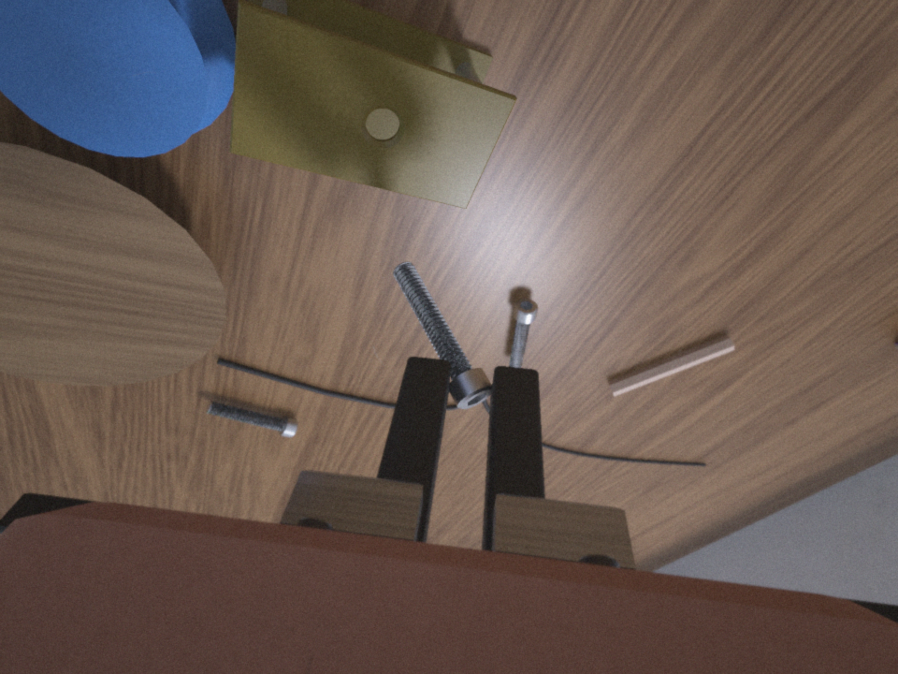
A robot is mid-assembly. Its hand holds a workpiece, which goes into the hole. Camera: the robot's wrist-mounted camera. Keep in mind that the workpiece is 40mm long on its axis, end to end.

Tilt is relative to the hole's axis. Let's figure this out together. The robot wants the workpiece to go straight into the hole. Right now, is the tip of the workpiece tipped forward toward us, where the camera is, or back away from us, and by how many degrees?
Forward toward us, 14 degrees.

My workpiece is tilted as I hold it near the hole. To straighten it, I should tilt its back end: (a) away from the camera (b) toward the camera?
b

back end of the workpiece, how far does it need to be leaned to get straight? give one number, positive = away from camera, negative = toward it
-14°

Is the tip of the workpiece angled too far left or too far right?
Too far left

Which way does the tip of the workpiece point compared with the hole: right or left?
Left

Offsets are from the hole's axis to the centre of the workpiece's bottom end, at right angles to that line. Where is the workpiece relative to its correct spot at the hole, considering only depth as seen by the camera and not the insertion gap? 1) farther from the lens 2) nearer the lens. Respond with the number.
1

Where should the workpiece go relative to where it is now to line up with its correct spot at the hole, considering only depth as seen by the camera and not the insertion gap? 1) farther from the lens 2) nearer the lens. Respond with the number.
2
